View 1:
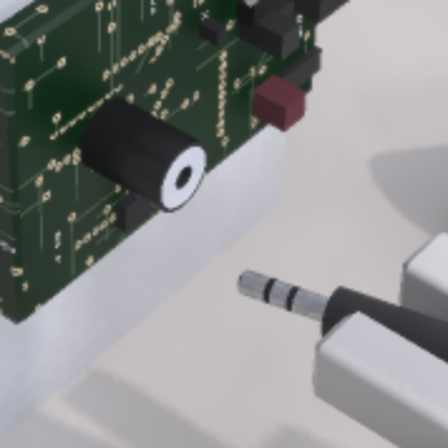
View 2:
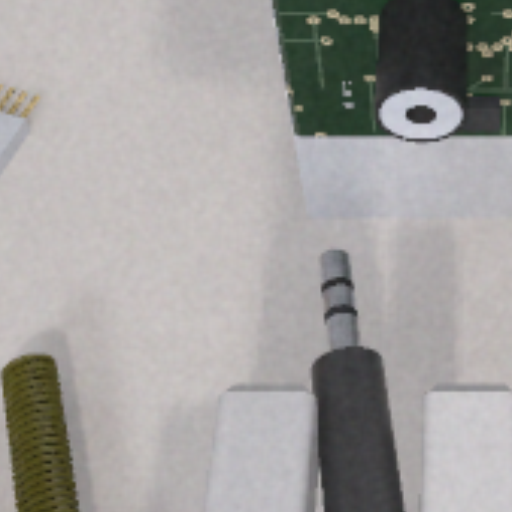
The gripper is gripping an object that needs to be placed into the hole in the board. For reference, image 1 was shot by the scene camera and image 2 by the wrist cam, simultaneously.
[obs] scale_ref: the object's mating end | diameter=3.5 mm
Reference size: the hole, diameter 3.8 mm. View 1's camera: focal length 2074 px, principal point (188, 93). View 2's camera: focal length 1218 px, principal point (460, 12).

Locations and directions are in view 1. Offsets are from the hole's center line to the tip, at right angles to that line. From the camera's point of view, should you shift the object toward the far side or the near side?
The far side
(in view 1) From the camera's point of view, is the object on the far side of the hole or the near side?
The near side
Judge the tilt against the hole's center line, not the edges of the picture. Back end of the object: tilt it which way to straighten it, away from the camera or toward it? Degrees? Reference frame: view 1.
Toward the camera, 3°
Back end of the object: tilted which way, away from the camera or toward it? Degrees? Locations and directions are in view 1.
Away from the camera, 3°
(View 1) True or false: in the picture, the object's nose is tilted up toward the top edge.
False
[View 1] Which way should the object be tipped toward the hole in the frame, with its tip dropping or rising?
rising
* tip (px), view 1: (241, 280)
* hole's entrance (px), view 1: (183, 177)
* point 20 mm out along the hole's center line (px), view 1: (294, 241)
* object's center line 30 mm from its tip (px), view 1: (443, 350)
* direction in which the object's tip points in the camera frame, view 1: [-0.87, -0.27, 0.42]
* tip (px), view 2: (333, 255)
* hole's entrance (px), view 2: (420, 114)
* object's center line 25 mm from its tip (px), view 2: (359, 467)
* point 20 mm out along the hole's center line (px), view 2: (416, 261)
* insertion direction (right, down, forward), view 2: [0.00, -0.74, 0.67]
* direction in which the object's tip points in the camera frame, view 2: [-0.17, -0.67, 0.72]
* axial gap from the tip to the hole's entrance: 18 mm
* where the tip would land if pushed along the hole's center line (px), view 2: (344, 124)
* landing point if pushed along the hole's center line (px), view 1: (141, 221)
